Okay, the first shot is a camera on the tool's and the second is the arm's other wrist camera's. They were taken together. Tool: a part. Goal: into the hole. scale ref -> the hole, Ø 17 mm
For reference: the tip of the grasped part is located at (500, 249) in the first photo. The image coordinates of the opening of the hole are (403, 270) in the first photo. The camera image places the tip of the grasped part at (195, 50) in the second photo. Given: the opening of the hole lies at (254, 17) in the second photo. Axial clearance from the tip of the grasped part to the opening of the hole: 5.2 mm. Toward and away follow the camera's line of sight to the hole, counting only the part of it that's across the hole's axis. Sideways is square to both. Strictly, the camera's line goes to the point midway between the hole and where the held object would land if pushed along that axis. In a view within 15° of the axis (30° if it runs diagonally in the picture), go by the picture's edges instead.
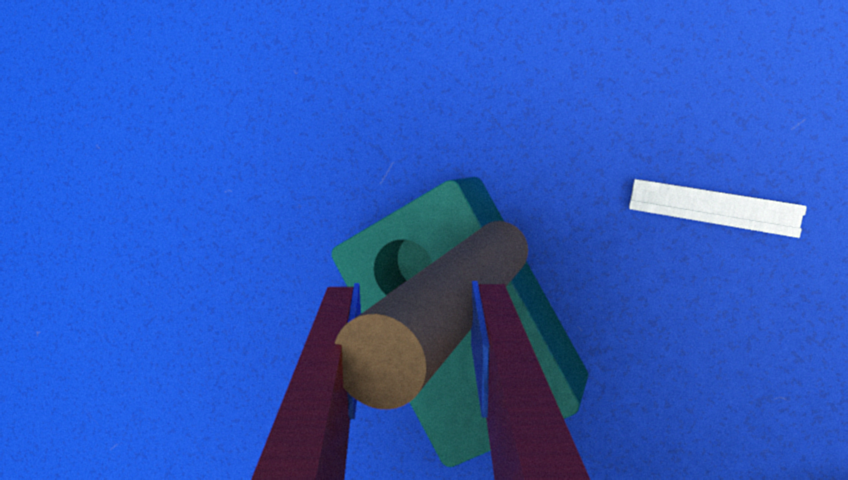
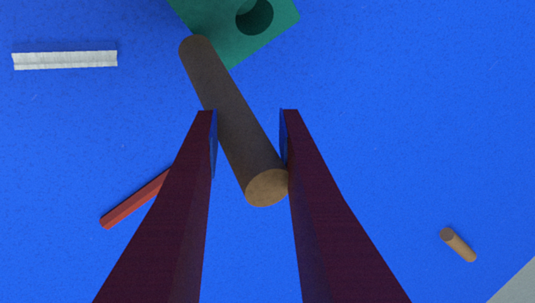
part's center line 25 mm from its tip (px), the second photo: (211, 81)
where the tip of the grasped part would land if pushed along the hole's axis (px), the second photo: (192, 43)
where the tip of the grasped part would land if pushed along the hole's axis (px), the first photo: (504, 246)
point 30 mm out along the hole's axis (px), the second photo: (281, 54)
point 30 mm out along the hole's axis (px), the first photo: (360, 291)
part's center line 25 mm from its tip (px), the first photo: (476, 271)
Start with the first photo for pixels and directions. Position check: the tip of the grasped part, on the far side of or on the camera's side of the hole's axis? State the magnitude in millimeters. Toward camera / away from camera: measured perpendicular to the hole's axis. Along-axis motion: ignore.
27 mm to the camera's side
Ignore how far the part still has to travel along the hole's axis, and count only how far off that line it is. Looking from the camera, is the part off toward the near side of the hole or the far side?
Near side
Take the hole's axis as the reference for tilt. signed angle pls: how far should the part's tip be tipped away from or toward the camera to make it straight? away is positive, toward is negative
+2°
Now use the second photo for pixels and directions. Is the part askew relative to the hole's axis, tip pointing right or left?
left
